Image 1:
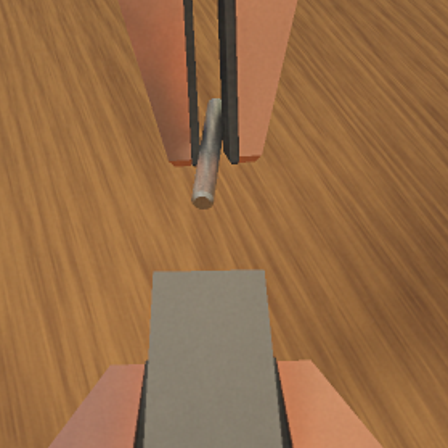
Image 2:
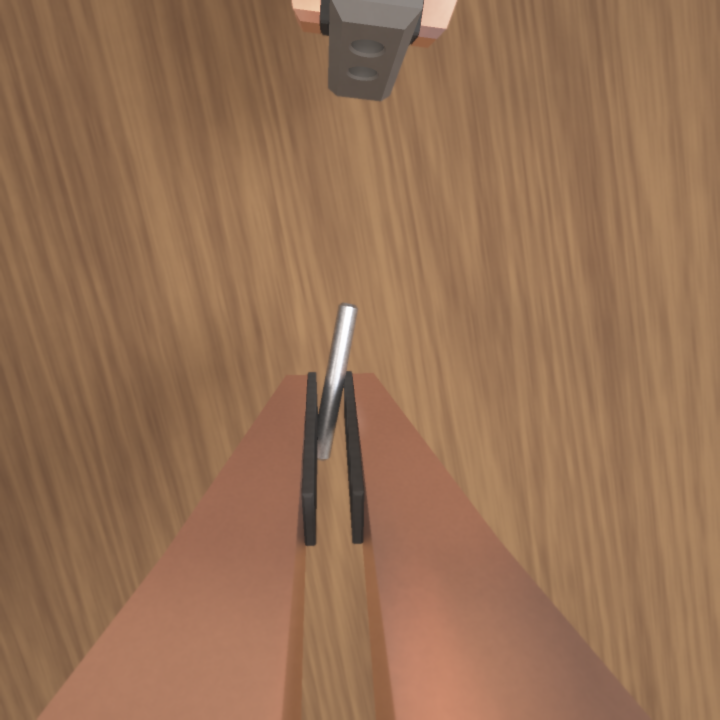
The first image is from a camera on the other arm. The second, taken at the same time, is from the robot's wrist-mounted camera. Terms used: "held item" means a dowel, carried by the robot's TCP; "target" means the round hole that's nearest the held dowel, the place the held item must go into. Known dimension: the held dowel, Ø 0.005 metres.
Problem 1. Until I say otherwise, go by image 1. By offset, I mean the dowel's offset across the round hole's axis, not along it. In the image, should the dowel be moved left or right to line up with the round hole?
Right

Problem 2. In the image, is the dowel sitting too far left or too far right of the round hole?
Left

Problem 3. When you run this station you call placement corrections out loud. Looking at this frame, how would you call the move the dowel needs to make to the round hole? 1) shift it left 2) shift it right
2

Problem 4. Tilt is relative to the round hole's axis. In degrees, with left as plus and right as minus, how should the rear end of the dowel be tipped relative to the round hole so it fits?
+6°

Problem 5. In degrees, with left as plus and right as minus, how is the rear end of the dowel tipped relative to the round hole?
-6°

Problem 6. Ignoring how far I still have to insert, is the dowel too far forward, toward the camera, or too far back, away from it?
It's too far back.

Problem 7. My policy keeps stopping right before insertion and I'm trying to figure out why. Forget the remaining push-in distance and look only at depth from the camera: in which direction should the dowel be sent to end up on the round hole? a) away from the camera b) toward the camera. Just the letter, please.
b

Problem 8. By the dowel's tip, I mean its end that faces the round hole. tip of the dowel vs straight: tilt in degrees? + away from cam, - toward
+3°
